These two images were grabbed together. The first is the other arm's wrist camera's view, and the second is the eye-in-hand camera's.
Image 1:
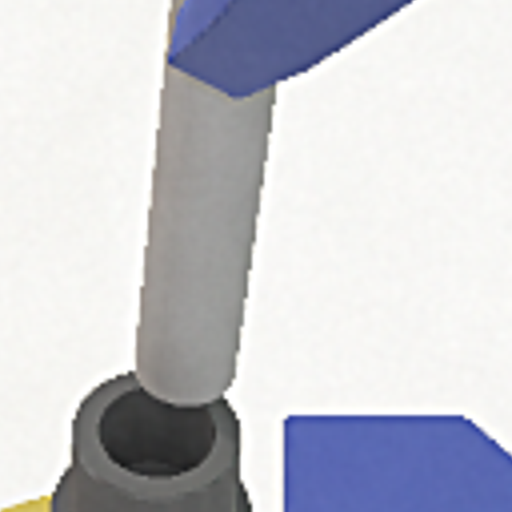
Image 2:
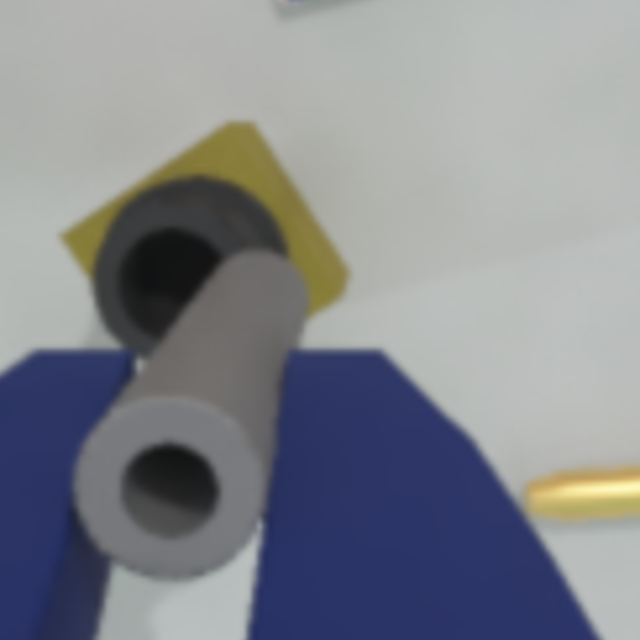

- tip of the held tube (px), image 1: (184, 366)
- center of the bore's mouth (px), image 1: (157, 431)
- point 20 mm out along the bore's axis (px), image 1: (166, 298)
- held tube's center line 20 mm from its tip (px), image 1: (201, 229)
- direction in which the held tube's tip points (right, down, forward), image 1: [-0.11, 0.61, 0.78]
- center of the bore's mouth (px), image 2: (174, 285)
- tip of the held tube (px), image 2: (257, 301)
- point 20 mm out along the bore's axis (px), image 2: (141, 308)
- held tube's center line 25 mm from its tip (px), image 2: (238, 342)
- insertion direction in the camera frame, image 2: [-0.01, -0.21, 0.98]
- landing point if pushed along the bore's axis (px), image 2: (258, 301)
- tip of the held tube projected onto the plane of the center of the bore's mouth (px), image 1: (184, 368)
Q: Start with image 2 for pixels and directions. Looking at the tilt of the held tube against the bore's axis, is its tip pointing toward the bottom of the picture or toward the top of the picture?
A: up
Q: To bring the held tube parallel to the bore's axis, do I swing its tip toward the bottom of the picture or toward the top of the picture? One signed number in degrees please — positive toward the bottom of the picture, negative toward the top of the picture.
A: 2
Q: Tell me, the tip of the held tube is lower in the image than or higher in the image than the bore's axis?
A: lower
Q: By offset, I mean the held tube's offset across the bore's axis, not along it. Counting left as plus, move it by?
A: 8.9 mm
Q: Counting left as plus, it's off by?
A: -8.9 mm
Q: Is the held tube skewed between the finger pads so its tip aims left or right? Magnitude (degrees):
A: 2° left
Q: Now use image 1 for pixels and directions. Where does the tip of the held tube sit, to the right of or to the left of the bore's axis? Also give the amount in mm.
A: 2.4 mm right
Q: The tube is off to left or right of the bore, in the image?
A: Right
